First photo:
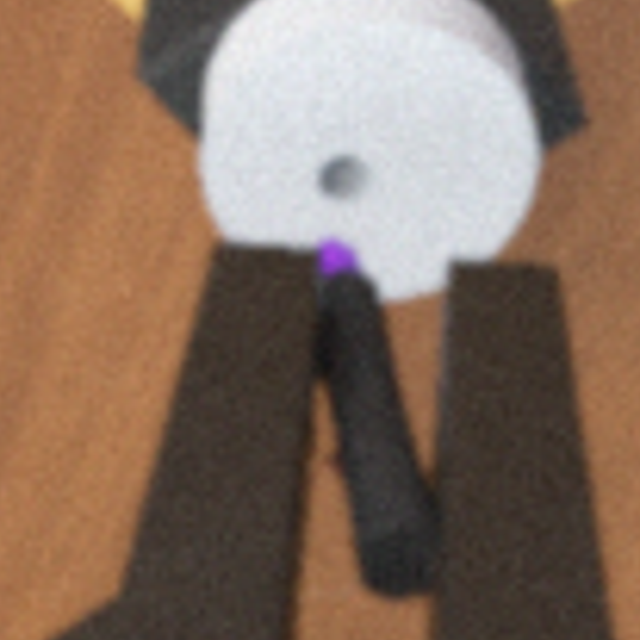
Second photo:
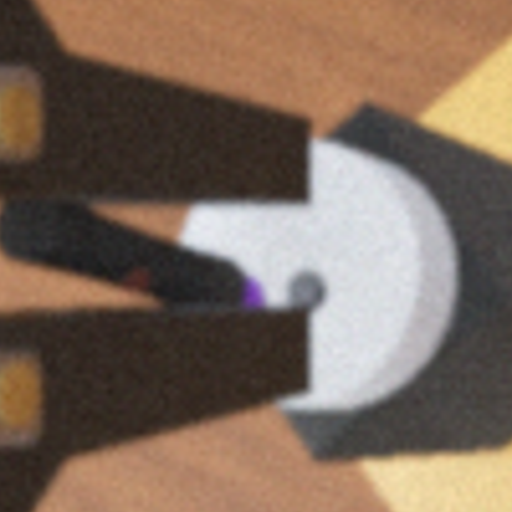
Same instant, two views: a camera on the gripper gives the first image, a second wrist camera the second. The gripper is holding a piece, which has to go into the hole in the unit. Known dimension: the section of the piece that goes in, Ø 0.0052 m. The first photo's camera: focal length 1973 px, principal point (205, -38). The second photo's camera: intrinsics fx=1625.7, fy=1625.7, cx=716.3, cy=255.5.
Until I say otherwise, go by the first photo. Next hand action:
Swing the piece's tail end 6.0 degrees left, pivoting on its leading end. Shift the piece 1.9 mm right. Then guide it straight in.
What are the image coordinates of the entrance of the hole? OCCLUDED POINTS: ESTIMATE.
(344, 179)
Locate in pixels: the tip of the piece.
(329, 248)
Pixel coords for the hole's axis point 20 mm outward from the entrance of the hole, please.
(353, 305)
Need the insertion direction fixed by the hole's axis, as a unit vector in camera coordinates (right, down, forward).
[0.02, -0.46, 0.89]
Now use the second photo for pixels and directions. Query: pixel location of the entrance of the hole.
(306, 292)
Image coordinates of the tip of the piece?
(255, 301)
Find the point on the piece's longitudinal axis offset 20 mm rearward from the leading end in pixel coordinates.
(155, 267)
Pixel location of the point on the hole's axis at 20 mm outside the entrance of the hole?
(217, 278)
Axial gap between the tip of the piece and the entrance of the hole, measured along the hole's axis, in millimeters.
11.6 mm
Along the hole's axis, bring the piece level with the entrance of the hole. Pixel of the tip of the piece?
(305, 307)
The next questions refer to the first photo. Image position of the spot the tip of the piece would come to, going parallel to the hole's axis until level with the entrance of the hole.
(325, 178)
